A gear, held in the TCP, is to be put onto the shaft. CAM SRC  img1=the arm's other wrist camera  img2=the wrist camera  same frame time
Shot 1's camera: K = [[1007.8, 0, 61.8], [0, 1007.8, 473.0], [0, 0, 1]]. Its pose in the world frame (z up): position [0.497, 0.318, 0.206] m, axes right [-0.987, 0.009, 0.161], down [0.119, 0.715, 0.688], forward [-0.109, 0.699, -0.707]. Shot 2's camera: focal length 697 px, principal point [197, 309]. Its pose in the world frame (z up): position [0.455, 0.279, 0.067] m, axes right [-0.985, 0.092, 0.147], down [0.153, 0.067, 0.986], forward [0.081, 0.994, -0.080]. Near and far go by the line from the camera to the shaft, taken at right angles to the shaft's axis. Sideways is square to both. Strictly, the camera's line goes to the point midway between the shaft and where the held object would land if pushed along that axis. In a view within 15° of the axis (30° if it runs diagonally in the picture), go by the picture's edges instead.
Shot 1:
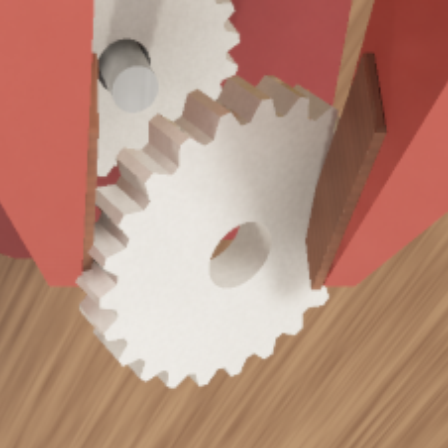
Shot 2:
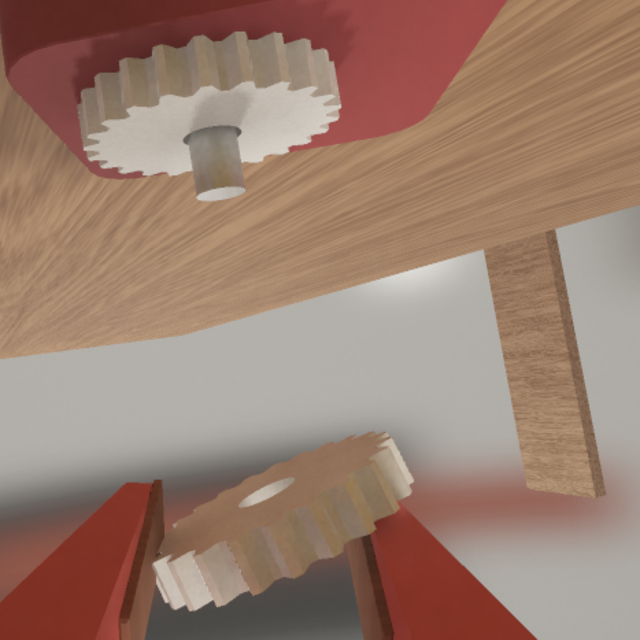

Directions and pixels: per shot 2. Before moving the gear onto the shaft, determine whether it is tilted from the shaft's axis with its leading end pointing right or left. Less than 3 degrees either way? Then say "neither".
Left

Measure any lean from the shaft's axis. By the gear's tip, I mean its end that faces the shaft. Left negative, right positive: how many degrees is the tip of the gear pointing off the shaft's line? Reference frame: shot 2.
-17.9°
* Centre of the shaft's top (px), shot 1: [135, 89]
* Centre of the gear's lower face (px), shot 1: [210, 230]
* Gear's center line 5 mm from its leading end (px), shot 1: [231, 247]
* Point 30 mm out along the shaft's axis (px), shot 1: [177, 172]
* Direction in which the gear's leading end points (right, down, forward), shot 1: [-0.46, -0.63, 0.63]
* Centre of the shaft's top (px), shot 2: [221, 194]
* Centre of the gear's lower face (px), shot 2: [266, 492]
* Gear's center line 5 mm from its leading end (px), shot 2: [280, 521]
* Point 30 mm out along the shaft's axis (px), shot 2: [248, 374]
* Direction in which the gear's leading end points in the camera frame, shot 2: [-0.44, -0.89, 0.09]
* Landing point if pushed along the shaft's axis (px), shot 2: [220, 192]
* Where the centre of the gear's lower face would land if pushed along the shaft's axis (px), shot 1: [135, 83]

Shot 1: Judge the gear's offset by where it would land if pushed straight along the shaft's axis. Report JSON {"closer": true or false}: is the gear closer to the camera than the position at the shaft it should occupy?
{"closer": true}

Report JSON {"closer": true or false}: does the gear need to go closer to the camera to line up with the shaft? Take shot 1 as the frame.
{"closer": false}

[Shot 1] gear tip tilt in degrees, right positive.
-15.4
